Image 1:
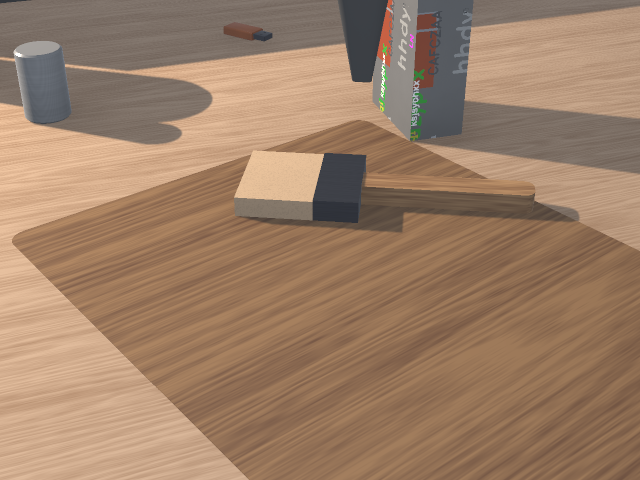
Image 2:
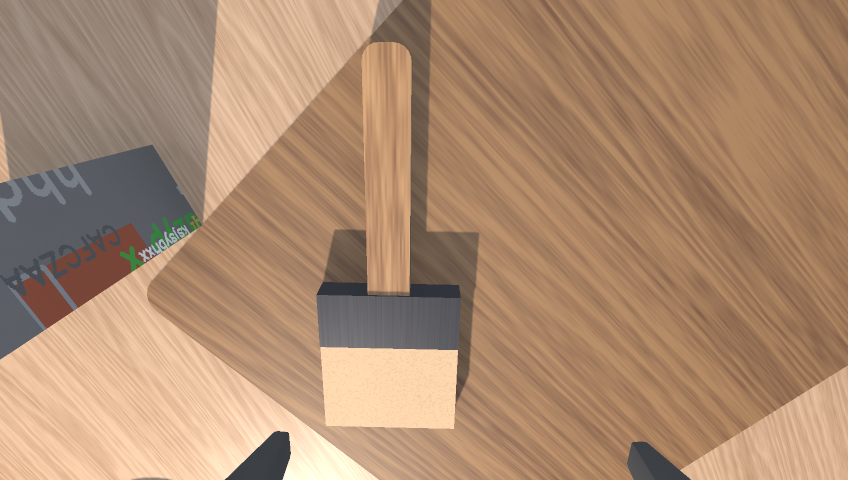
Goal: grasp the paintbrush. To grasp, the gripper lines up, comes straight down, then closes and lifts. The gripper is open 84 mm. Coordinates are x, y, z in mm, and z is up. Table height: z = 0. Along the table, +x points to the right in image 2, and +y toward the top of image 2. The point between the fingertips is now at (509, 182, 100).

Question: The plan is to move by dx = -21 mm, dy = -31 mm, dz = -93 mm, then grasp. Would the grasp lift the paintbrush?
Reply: Yes

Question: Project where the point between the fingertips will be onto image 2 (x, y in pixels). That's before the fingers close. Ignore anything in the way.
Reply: (400, 346)
